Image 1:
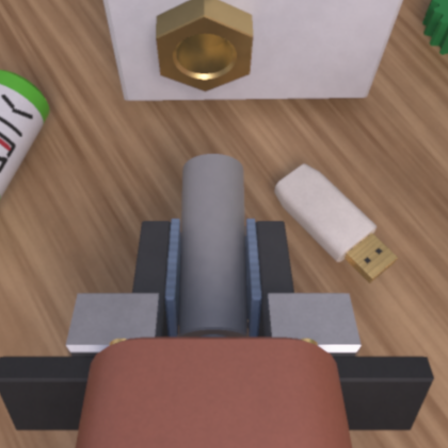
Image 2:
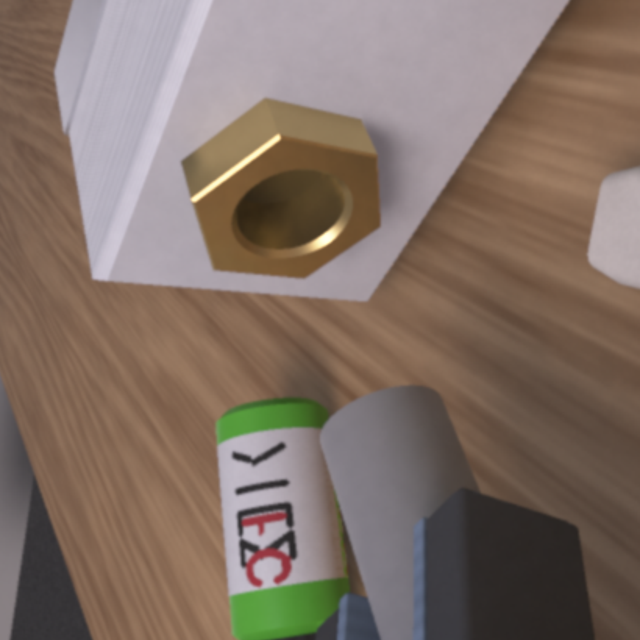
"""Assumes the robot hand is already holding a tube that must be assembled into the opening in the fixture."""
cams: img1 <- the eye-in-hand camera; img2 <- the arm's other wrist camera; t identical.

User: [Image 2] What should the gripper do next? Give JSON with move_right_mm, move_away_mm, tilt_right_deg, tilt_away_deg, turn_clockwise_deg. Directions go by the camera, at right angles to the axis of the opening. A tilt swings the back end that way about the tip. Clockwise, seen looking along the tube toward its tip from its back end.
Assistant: {"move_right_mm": -1.9, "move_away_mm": 1.0, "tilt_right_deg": 0, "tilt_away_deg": -1, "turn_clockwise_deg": 0}

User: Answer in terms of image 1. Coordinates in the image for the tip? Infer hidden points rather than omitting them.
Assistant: (213, 170)

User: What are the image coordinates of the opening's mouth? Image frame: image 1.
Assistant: (204, 57)

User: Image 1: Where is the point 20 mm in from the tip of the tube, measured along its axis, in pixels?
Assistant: (213, 232)

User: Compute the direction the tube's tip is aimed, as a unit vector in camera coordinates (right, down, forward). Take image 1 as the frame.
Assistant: [0.00, -0.90, 0.43]

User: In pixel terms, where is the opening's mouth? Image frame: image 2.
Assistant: (293, 215)

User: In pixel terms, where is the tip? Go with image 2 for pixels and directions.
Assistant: (382, 422)

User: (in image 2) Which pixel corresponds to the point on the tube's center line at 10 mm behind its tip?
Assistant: (405, 486)

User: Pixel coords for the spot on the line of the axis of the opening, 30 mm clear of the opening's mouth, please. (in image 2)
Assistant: (345, 360)

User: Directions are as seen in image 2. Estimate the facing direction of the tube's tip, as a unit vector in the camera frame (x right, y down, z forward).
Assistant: [-0.33, -0.77, 0.54]

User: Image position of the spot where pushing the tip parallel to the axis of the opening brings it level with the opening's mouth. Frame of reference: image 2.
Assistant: (303, 208)

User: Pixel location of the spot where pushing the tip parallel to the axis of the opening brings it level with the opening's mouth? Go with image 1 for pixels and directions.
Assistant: (210, 59)
